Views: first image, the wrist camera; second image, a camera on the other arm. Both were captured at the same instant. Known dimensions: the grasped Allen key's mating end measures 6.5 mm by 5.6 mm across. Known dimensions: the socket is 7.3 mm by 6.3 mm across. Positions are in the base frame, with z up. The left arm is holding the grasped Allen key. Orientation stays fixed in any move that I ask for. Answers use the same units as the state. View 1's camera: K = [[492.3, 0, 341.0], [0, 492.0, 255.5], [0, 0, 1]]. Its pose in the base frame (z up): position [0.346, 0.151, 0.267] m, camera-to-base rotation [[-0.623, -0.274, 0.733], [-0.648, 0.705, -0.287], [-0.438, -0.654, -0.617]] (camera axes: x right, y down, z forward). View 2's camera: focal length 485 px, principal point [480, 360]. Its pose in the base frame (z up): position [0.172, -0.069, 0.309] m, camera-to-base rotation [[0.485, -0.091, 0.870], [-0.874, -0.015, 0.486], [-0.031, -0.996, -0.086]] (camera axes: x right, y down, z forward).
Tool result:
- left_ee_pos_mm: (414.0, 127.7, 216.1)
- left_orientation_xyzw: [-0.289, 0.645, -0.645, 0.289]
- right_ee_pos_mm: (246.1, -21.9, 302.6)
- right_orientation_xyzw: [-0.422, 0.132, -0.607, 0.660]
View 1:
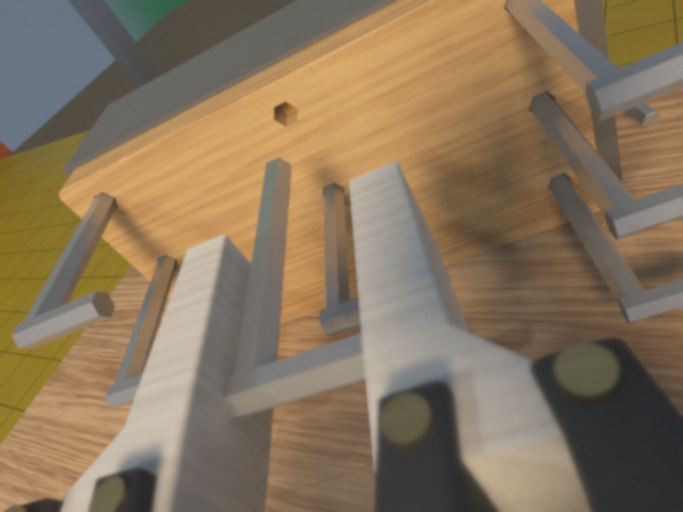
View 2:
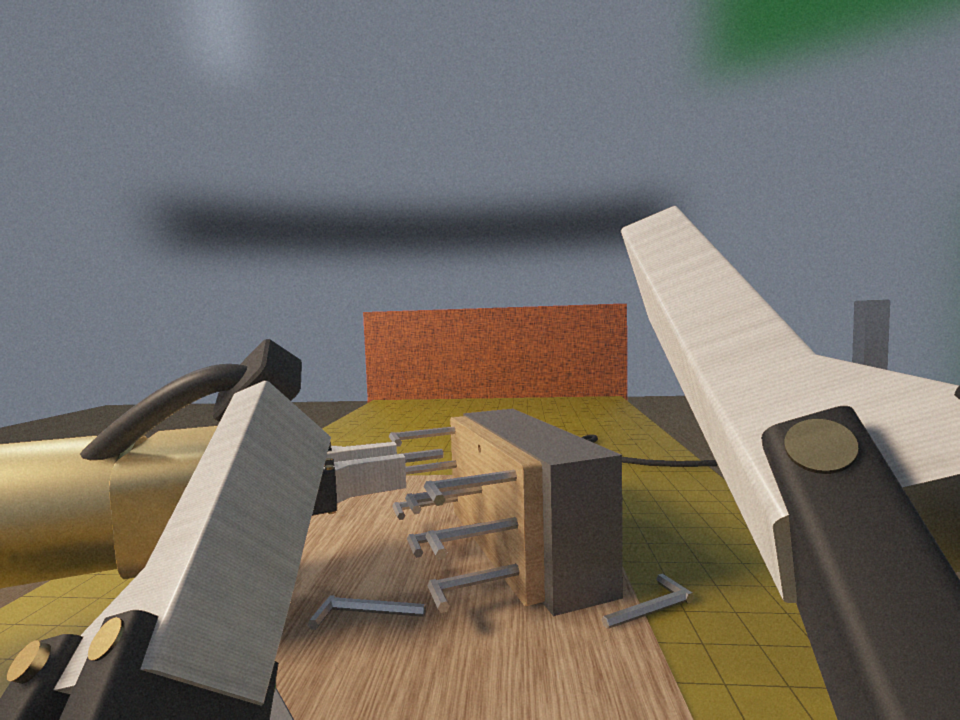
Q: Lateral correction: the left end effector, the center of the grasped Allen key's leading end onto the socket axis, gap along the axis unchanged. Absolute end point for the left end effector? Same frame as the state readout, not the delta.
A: (413.8, 127.5, 216.1)

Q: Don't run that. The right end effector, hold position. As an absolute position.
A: (246.1, -21.9, 302.6)
